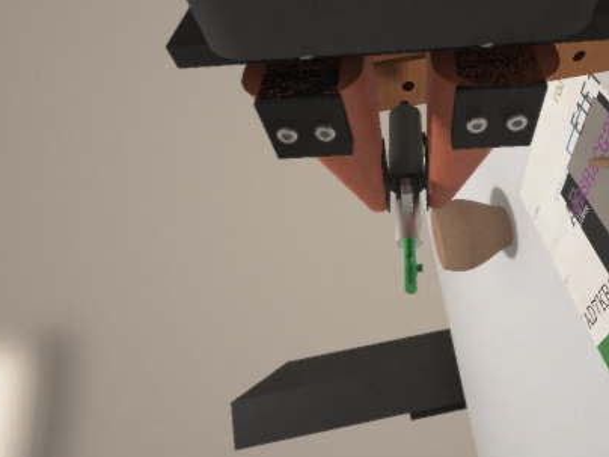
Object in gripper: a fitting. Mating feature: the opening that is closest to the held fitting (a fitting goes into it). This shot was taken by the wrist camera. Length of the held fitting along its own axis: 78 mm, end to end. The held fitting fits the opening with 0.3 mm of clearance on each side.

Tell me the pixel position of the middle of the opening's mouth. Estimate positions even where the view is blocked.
(408, 86)
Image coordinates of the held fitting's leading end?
(404, 104)
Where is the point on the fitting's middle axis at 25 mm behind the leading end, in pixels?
(406, 150)
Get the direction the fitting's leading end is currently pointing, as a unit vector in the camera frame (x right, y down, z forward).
[-0.01, -0.80, 0.60]
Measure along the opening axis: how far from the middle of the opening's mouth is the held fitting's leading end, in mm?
8.2 mm
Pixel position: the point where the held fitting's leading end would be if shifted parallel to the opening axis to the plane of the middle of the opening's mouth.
(400, 90)
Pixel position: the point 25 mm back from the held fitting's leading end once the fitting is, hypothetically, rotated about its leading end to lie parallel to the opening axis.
(417, 151)
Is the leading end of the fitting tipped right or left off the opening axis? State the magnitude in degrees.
9 degrees right
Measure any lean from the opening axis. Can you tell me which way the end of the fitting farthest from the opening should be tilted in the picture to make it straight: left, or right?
Right
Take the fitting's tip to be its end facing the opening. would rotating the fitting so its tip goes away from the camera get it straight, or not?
no
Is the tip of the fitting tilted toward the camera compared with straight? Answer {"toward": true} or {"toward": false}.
{"toward": false}
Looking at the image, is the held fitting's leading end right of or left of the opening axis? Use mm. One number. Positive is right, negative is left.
-3.6
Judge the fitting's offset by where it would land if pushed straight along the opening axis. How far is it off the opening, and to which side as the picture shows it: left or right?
3.6 mm to the left
